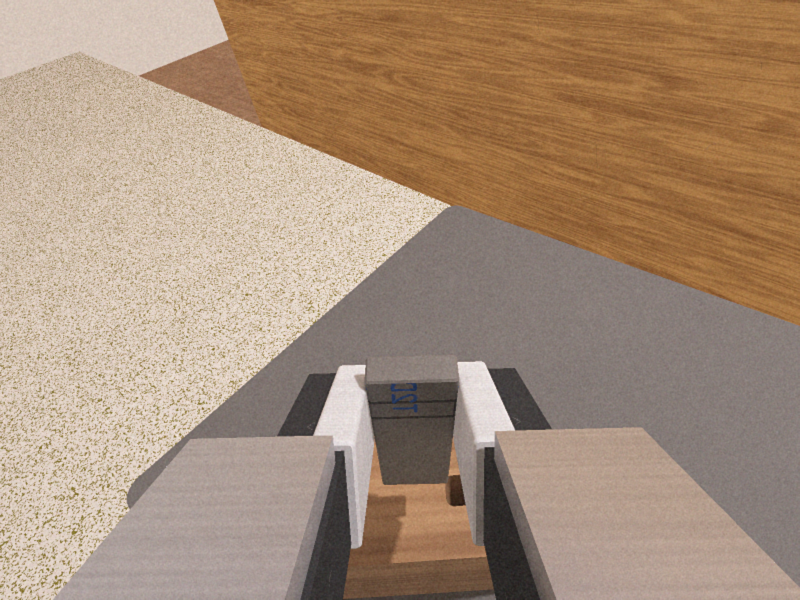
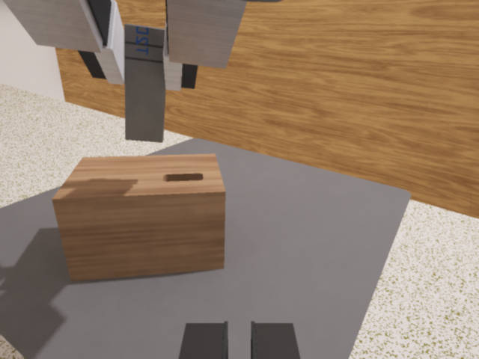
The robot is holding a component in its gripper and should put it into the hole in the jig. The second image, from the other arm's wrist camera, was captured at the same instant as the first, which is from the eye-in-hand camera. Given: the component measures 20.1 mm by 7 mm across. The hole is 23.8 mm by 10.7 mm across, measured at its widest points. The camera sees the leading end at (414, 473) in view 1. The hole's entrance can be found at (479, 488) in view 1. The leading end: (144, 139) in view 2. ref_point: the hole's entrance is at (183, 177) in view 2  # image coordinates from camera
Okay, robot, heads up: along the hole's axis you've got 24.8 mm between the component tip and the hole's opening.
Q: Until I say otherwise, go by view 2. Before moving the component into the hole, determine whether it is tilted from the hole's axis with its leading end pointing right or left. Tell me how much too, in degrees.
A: left, 6 degrees
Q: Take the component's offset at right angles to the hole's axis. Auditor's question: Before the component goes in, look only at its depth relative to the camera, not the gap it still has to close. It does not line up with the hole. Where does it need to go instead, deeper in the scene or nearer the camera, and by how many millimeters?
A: Deeper in the scene, 1.4 mm
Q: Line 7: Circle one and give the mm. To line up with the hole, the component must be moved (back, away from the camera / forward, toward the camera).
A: Back, away from the camera, 1.4 mm
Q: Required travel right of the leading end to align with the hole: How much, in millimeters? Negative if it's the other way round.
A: 20.2
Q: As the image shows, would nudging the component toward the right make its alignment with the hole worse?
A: No
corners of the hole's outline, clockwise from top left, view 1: (443, 476), (510, 470), (516, 501), (447, 507)
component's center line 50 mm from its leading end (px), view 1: (412, 386)
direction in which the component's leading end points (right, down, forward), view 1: [0.04, 0.68, 0.73]
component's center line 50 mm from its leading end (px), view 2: (146, 42)
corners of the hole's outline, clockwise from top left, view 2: (163, 174), (202, 173), (203, 180), (162, 181)
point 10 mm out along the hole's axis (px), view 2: (182, 161)
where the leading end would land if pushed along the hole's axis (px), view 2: (148, 180)
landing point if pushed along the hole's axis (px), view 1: (422, 500)
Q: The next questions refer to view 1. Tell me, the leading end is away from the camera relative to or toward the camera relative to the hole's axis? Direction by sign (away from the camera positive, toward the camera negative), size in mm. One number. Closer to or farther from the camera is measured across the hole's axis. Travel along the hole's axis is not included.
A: -1.7
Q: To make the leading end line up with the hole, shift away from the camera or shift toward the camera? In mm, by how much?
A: away, 1.7 mm
